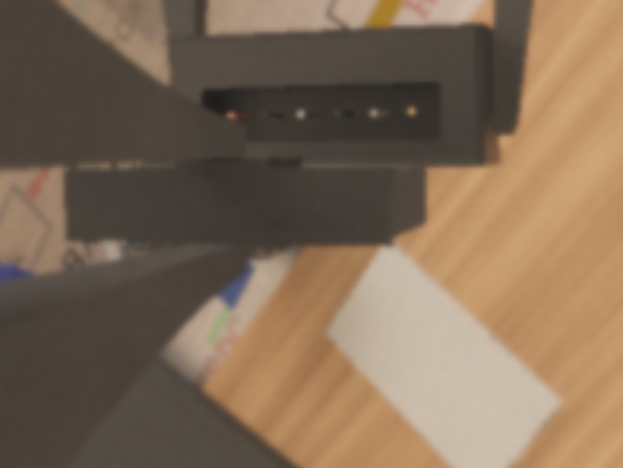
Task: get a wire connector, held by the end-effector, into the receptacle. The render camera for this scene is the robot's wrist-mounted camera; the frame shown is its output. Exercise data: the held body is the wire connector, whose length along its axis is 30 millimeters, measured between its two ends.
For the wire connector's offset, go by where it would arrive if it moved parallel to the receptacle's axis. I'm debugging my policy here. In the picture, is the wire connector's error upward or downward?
Downward
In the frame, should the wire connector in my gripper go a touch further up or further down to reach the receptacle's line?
up
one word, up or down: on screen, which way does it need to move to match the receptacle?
up
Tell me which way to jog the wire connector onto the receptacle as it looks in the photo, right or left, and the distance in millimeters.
Left, 2.0 millimeters
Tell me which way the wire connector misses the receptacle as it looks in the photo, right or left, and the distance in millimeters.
Right, 2.0 millimeters
